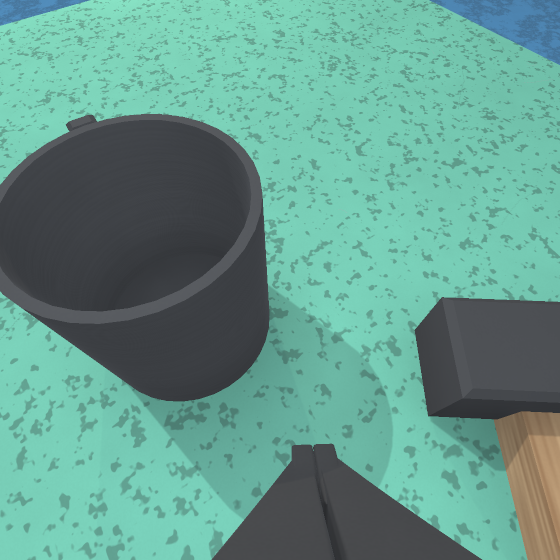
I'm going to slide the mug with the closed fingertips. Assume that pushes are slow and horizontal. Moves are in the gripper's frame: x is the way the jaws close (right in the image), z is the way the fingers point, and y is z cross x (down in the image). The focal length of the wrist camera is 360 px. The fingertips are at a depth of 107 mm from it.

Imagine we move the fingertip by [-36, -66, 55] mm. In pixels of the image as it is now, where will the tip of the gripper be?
[210, 228]

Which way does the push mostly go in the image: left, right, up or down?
up

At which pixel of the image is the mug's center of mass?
[165, 273]

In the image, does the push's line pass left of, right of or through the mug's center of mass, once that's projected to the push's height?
Right of it

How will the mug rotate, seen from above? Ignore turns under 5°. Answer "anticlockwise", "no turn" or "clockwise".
anticlockwise
